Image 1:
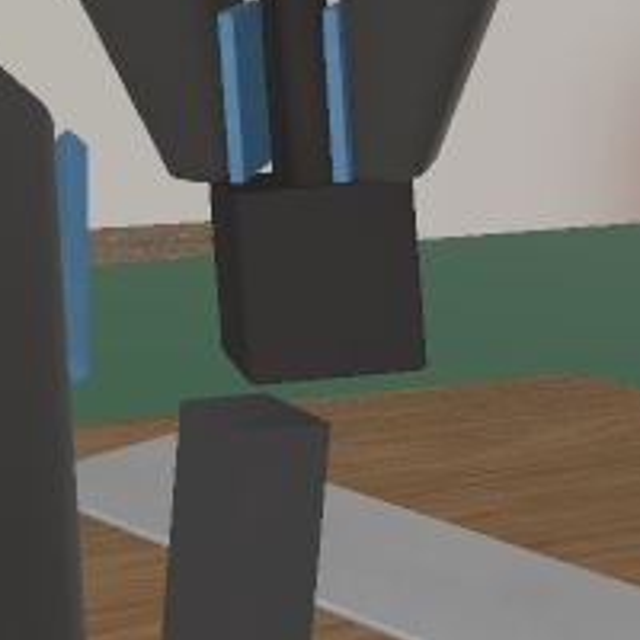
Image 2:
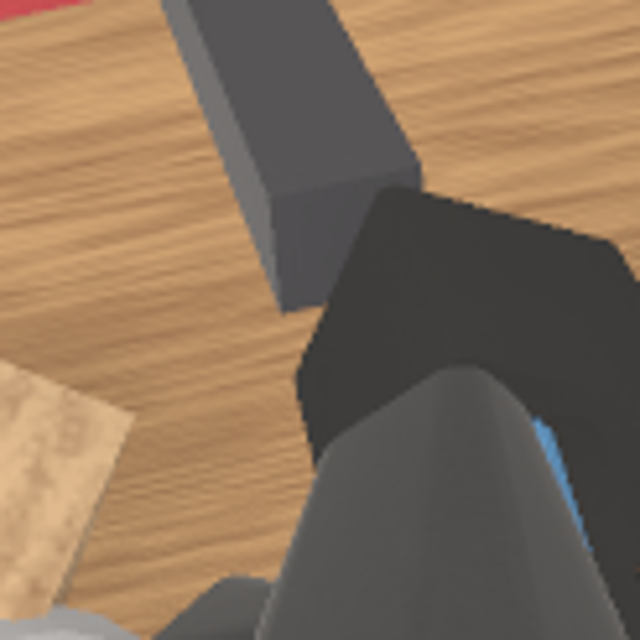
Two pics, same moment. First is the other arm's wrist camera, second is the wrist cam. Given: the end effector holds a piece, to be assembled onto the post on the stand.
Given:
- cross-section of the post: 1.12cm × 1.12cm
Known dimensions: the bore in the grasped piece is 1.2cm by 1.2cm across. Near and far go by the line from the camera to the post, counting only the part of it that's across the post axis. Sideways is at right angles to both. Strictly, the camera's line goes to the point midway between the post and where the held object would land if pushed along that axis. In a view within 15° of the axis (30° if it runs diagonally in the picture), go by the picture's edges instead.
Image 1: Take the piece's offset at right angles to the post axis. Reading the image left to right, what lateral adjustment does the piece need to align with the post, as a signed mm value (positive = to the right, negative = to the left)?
-6.2 mm
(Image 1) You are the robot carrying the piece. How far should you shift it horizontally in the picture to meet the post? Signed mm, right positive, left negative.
-6.2 mm
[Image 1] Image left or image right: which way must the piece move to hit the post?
Image left
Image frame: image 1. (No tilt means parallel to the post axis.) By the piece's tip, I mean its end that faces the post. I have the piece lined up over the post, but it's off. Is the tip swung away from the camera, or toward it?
Toward the camera.
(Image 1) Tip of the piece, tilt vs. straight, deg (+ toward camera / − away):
1.6°
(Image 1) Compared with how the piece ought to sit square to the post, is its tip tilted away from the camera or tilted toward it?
Toward it
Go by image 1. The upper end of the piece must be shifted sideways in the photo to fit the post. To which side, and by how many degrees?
Right, 9.2°
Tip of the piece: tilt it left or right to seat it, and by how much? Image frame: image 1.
Left by 9.2°
